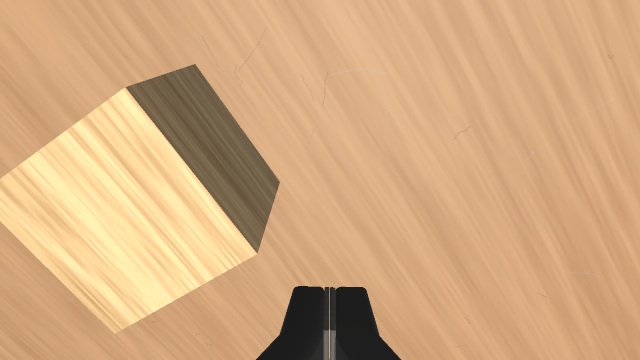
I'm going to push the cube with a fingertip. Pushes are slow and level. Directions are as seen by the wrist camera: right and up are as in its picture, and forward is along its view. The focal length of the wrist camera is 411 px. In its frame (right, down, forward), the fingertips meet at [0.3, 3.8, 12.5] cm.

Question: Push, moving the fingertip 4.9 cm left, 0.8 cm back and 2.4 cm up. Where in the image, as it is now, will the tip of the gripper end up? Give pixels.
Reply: [158, 228]

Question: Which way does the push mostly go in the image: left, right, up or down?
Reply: left

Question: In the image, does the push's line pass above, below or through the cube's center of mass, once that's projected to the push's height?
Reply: Below it

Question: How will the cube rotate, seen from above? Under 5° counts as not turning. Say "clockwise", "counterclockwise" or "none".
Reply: clockwise
